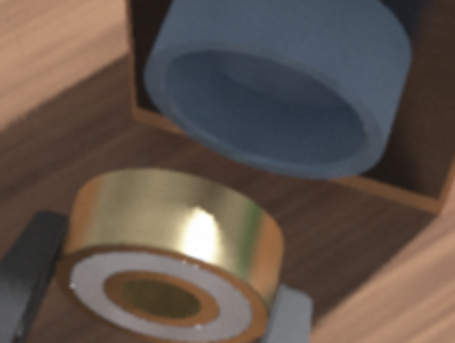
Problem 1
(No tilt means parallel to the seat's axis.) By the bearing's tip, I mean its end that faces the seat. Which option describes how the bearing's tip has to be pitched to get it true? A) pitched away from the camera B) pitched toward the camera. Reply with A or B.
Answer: B

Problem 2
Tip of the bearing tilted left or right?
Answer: Left

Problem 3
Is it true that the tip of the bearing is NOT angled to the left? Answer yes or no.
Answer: no

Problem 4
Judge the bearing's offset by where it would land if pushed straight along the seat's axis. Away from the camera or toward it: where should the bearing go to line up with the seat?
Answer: Toward it

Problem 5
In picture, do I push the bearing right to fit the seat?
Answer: Yes
